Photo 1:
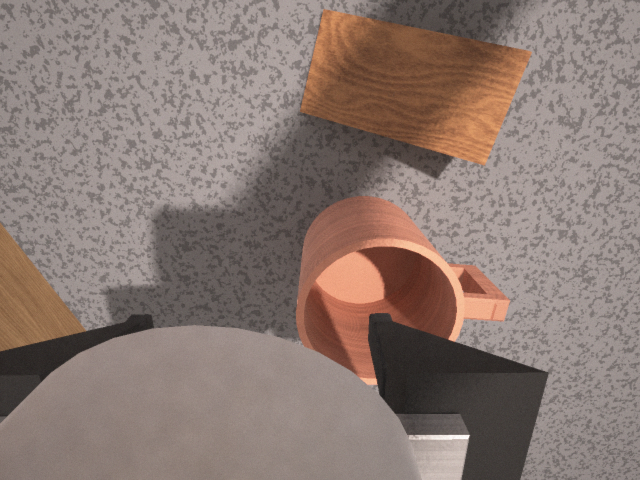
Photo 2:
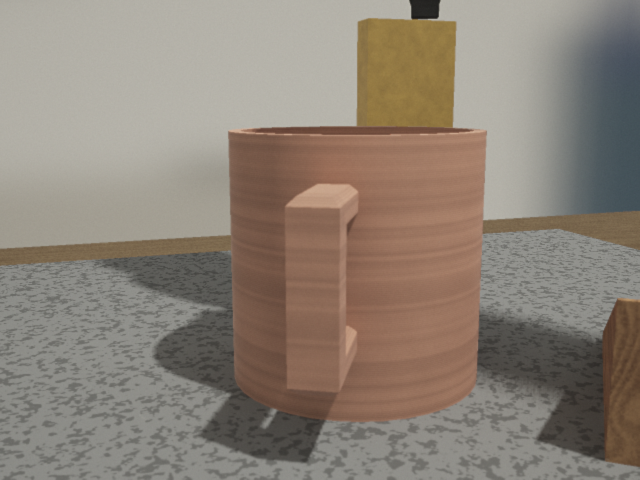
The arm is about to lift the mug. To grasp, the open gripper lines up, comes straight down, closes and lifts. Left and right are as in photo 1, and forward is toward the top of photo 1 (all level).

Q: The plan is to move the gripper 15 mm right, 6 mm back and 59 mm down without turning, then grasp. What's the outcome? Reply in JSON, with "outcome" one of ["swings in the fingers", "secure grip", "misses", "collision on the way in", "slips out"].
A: {"outcome": "secure grip"}
